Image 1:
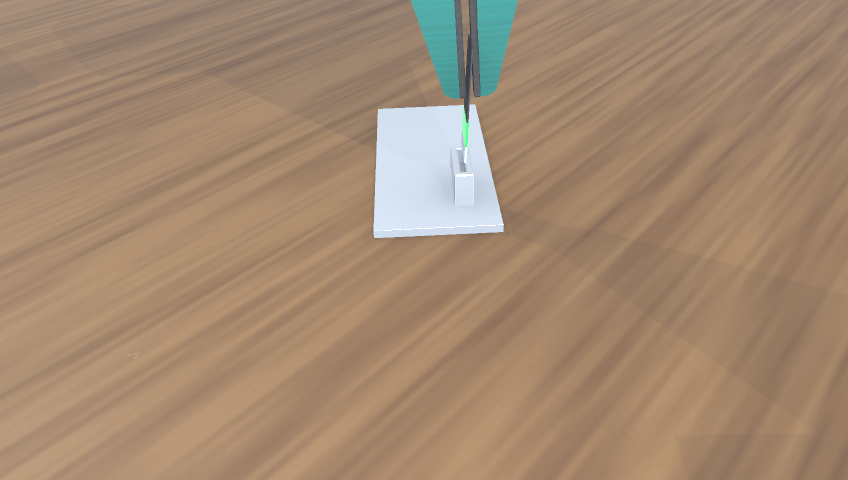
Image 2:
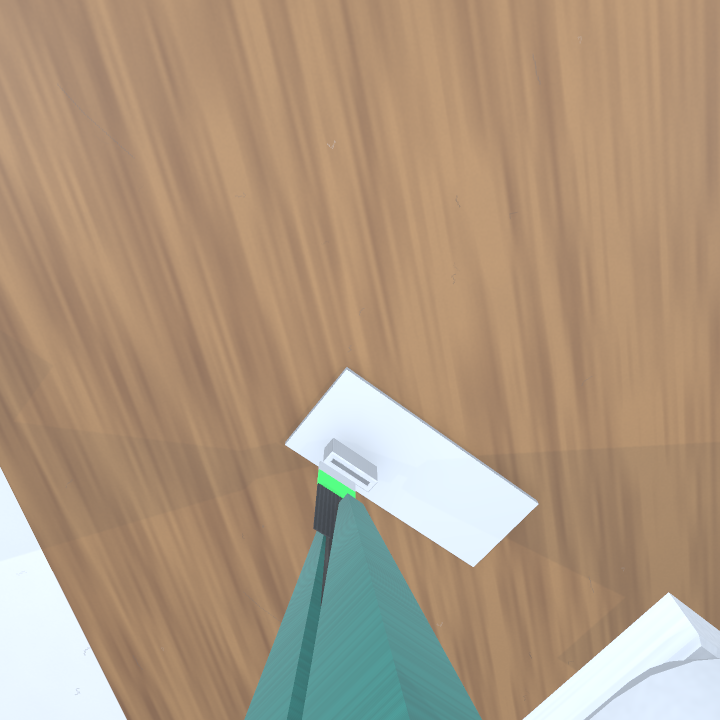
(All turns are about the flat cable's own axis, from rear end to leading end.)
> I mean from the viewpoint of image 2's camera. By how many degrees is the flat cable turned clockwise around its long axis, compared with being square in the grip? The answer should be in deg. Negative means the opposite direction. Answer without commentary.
0
